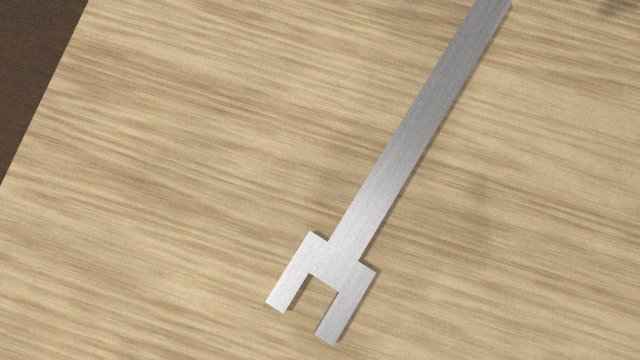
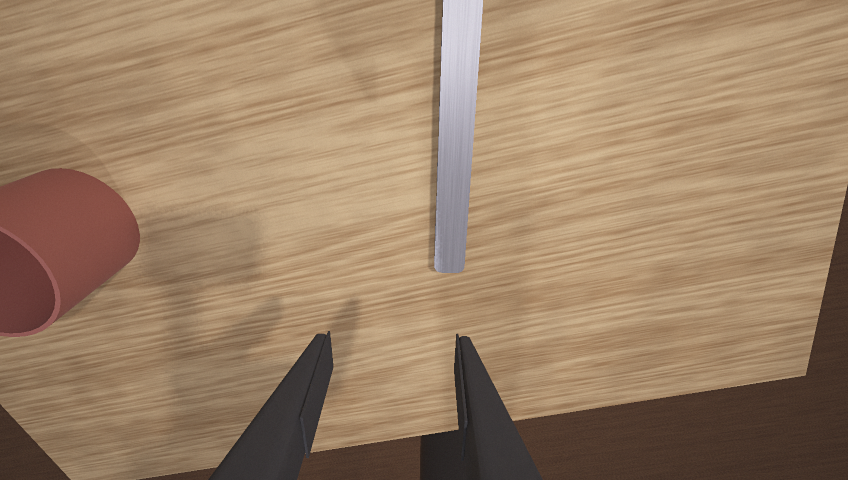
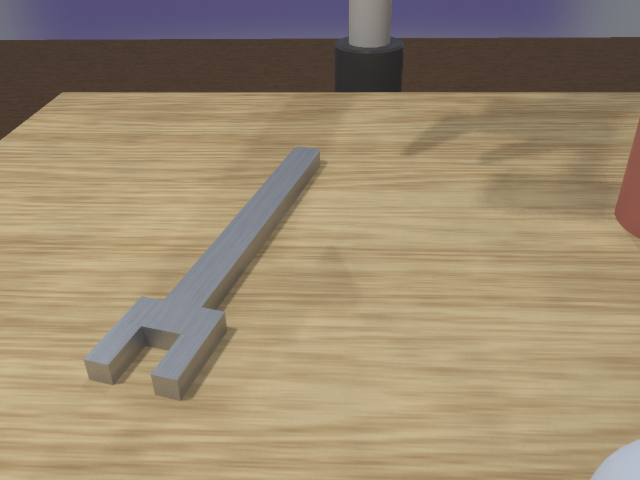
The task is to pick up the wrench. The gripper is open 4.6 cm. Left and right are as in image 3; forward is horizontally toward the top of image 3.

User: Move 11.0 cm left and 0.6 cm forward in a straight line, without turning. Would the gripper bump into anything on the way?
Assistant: No.
